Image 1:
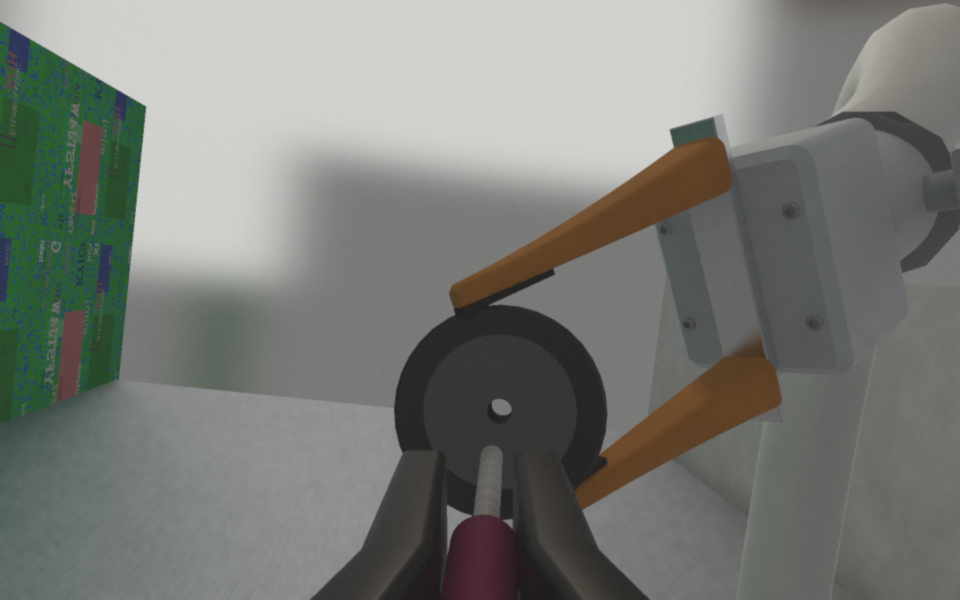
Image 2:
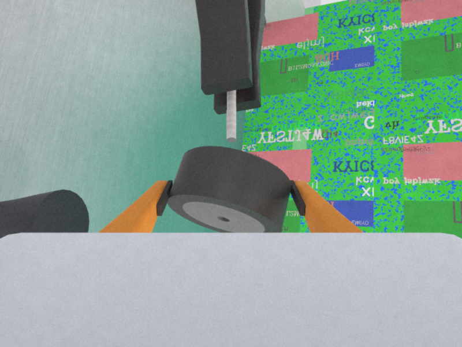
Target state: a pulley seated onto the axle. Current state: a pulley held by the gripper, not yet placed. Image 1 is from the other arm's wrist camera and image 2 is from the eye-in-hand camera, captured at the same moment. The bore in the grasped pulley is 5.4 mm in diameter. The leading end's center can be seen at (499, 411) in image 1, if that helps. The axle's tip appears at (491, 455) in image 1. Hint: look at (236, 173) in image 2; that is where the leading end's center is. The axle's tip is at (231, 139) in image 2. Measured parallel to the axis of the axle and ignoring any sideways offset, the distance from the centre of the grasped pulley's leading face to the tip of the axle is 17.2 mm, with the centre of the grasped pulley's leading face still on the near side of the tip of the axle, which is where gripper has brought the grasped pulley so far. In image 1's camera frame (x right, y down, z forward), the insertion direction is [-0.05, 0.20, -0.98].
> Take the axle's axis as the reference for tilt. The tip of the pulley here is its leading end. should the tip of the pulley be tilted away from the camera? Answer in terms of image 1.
yes

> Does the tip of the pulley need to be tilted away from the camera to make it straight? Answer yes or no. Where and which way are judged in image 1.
yes

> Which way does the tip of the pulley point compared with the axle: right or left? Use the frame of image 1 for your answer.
Left

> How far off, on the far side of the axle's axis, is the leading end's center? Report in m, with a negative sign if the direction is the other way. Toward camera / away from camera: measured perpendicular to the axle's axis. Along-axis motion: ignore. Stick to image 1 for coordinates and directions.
-0.0027

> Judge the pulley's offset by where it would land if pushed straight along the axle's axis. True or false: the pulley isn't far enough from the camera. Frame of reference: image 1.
True
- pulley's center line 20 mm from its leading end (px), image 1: (502, 404)
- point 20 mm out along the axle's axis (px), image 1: (494, 417)
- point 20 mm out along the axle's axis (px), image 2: (231, 181)
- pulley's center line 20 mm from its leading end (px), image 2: (223, 217)
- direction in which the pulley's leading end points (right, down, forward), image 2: [0.27, -0.89, 0.37]
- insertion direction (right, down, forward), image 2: [0.00, -0.90, 0.44]
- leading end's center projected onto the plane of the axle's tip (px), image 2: (236, 137)
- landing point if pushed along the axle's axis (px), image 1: (497, 443)

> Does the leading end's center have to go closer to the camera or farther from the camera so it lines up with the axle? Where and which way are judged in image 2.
farther

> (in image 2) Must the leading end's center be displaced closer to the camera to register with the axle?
no
